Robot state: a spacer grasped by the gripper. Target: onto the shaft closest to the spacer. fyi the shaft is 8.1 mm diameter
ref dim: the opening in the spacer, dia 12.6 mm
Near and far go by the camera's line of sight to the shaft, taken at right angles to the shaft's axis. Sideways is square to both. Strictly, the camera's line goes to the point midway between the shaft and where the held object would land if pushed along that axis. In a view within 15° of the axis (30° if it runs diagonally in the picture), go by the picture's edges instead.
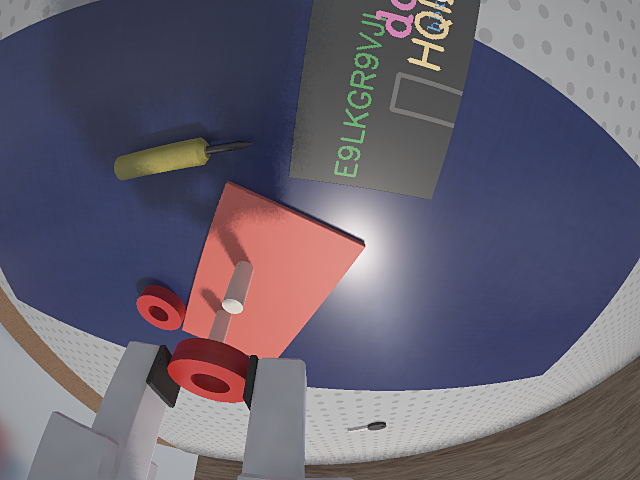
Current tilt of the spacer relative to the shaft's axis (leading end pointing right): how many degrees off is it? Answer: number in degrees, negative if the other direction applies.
0

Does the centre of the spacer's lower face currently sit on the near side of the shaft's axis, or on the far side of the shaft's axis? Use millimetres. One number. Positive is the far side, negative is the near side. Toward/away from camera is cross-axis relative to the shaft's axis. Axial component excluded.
1.9

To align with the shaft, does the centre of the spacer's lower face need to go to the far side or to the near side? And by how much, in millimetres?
1.9 mm to the near side

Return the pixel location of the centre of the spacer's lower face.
[215, 362]

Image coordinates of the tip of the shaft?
[232, 306]

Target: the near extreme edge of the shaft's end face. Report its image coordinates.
[234, 299]

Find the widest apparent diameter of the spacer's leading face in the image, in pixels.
85

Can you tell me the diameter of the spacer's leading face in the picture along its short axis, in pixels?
39

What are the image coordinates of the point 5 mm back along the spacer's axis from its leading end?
[212, 375]

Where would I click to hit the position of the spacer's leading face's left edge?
[175, 348]

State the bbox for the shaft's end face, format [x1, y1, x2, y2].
[222, 298, 242, 313]

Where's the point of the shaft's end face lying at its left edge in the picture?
[222, 303]

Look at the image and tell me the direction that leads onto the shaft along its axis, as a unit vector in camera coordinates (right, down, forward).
[0.00, -0.55, 0.84]

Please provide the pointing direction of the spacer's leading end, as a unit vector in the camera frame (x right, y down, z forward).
[0.00, -0.55, 0.84]

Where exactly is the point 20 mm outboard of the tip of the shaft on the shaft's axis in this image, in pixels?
[219, 350]

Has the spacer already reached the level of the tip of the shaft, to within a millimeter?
No

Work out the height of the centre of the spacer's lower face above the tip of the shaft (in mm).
23.9

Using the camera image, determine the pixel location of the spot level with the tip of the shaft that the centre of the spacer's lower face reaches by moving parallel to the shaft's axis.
[231, 309]

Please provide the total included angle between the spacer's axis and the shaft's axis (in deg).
0
